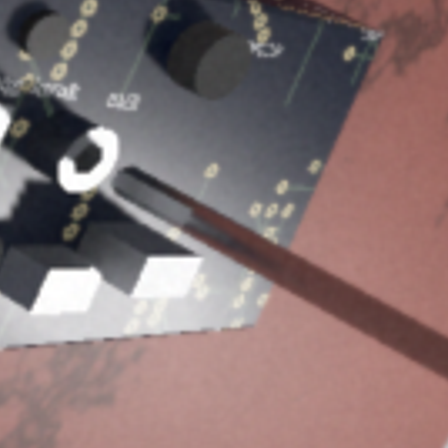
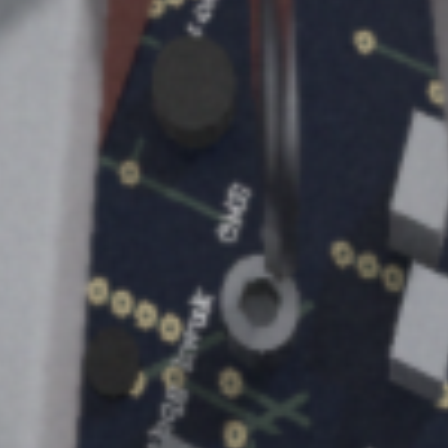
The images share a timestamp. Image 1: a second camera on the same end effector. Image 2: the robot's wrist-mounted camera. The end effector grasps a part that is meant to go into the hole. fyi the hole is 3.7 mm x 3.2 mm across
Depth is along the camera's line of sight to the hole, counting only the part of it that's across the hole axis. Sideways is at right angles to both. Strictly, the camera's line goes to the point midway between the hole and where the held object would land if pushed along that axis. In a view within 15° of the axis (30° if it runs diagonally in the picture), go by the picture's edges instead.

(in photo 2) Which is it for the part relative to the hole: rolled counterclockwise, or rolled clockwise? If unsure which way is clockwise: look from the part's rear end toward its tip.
counterclockwise
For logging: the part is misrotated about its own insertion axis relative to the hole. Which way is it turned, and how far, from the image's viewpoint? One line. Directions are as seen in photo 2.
counterclockwise 20 degrees
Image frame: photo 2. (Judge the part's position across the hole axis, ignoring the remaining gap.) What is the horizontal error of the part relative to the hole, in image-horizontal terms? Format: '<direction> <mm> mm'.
right 1.8 mm
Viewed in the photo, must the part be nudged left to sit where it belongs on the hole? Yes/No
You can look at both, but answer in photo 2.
Yes
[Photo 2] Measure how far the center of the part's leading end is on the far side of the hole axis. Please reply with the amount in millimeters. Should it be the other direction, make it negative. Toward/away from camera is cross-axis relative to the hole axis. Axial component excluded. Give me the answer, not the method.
2.2
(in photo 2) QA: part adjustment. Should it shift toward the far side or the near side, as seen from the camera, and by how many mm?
Near side, 2.2 mm
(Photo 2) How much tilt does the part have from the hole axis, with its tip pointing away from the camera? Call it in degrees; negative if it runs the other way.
0
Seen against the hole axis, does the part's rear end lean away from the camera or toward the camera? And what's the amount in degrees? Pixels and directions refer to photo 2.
0 degrees
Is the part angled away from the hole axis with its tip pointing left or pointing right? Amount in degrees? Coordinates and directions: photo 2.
0 degrees
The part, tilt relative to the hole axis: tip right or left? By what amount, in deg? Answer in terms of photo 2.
0 degrees
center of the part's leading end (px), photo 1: x=122, y=179
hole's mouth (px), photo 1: x=89, y=160
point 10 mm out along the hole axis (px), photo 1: x=164, y=202
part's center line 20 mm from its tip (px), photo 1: x=276, y=264
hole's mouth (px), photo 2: x=260, y=302
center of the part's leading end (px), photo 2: x=280, y=260
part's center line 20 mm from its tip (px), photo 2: x=277, y=163
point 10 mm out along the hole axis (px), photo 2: x=258, y=257
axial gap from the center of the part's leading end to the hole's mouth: 2.2 mm
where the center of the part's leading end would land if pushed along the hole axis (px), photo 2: x=281, y=269
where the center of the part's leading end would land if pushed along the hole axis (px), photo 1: x=106, y=170
